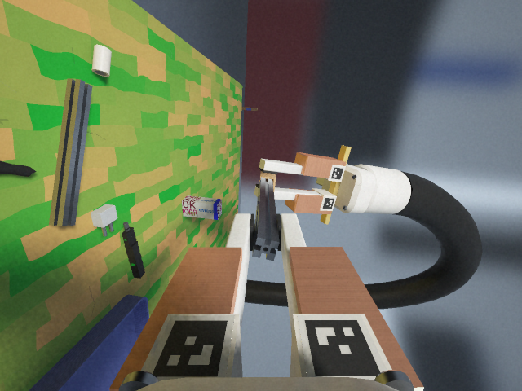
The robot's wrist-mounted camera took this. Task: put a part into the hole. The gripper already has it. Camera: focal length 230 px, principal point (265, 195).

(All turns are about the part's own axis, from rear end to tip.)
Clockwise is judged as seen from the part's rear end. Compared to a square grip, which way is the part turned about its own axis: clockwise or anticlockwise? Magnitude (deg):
clockwise, 15°

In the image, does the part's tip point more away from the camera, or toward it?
away

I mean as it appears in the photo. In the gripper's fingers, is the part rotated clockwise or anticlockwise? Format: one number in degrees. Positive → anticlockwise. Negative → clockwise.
-15
